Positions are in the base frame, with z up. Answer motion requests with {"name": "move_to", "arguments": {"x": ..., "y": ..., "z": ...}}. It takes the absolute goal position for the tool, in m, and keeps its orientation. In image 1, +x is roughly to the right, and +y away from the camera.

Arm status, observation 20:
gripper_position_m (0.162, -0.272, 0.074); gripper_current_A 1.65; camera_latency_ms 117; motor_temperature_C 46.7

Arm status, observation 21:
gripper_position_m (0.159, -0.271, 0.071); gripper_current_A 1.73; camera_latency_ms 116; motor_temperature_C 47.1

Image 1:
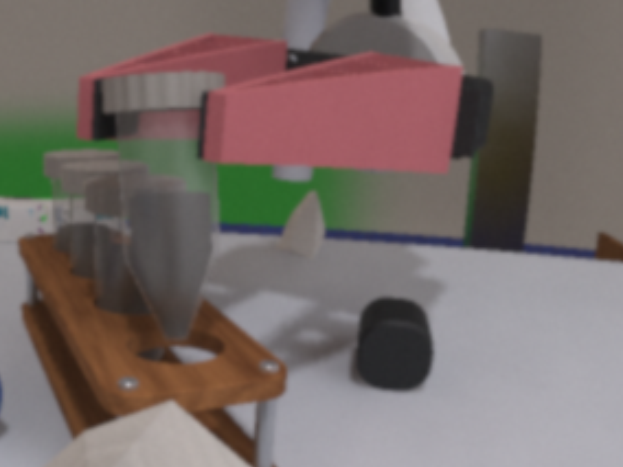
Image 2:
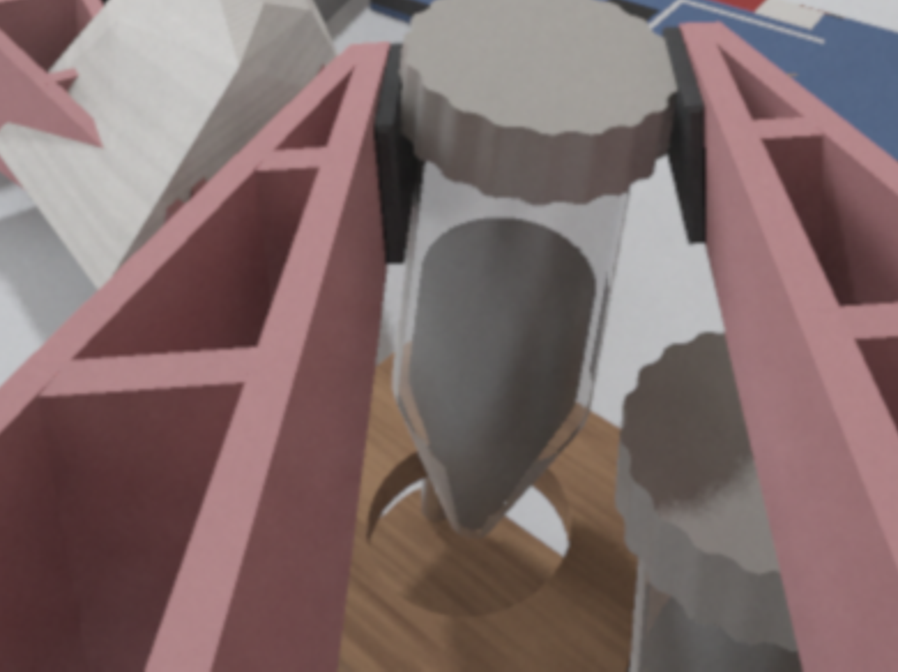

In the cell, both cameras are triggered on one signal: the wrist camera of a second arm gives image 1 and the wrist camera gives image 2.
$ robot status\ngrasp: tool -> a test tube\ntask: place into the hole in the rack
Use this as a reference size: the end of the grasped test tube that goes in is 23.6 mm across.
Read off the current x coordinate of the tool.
0.159

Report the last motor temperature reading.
47.1 C
